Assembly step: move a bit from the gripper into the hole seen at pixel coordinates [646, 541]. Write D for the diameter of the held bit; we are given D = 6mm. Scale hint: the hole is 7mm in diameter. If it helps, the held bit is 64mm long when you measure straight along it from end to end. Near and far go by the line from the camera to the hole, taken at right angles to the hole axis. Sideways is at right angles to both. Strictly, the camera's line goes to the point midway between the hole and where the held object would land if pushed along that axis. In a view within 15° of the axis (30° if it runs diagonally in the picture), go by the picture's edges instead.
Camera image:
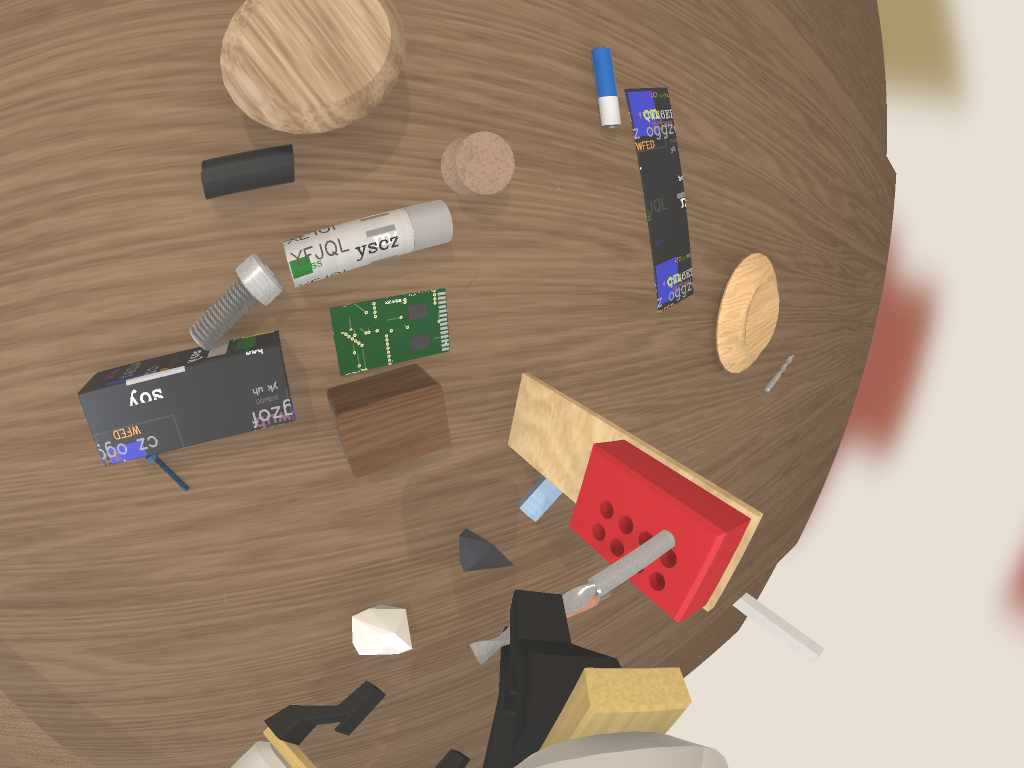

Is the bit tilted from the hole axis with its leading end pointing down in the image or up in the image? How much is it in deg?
up, 11 degrees
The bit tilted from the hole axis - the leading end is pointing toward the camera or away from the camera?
toward
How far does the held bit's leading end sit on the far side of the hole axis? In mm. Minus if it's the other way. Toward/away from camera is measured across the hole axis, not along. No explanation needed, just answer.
-16.8
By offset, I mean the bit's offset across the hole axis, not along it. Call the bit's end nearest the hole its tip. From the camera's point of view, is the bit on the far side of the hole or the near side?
The near side
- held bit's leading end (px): (669, 537)
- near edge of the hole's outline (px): (653, 538)
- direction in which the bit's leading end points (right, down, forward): [0.86, -0.32, 0.40]
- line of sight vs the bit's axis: 57 degrees
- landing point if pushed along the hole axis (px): (685, 530)
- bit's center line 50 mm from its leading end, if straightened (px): (532, 587)
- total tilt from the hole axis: 20 degrees
